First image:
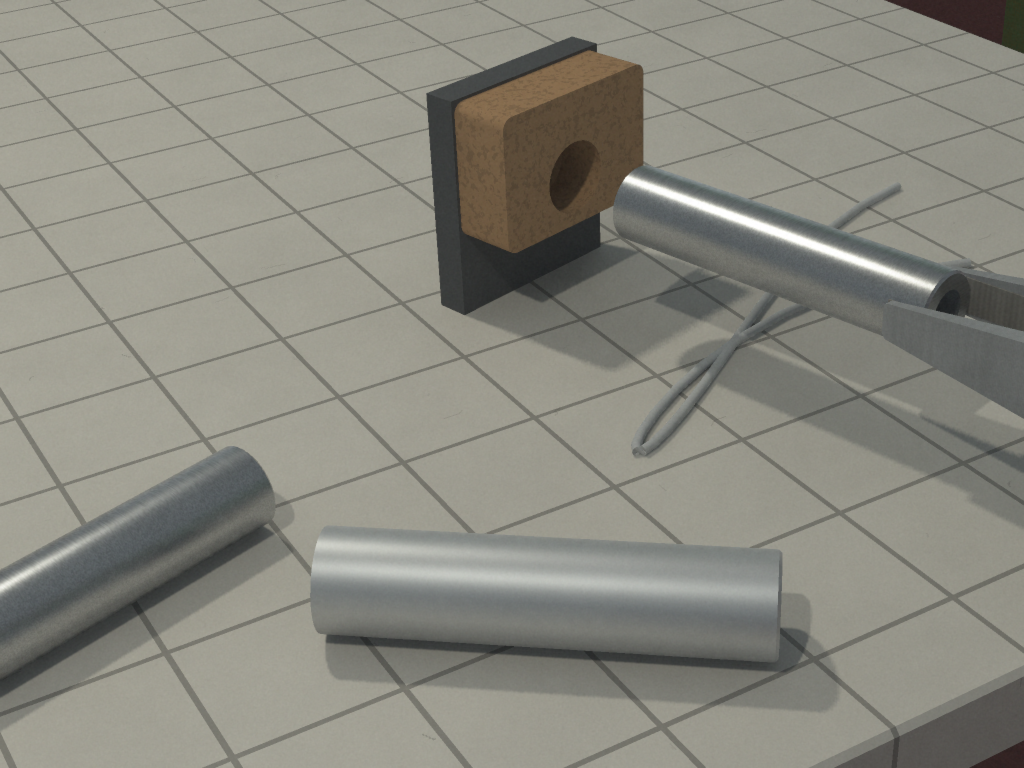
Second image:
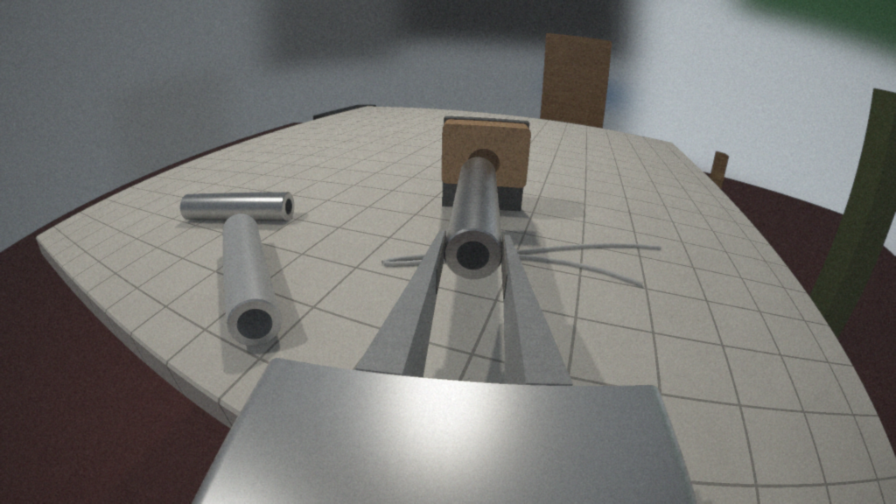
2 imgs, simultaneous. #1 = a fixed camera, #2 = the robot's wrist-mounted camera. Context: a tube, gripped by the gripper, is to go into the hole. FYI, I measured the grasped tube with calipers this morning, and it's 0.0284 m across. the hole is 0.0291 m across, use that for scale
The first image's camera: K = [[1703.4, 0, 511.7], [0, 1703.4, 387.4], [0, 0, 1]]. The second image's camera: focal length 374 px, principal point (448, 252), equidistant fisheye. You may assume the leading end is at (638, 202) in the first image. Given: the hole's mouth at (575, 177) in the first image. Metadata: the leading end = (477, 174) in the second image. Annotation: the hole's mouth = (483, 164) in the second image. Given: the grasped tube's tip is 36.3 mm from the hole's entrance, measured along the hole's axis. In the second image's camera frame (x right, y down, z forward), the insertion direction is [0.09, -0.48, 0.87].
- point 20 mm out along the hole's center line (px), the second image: (483, 170)
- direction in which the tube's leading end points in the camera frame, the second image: [0.09, -0.48, 0.87]
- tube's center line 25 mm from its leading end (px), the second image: (477, 184)
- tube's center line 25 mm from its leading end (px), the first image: (690, 221)
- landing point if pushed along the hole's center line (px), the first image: (567, 177)

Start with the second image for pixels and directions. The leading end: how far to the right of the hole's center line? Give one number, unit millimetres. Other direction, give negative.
-4.6

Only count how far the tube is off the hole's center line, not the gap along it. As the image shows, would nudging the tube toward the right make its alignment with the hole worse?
No

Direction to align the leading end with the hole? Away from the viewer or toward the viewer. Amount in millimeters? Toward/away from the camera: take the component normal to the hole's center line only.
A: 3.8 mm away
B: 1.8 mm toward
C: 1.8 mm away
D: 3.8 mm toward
C

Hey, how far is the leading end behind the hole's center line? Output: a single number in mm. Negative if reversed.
-1.8
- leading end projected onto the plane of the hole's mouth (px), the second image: (478, 162)
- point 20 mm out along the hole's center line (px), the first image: (614, 190)
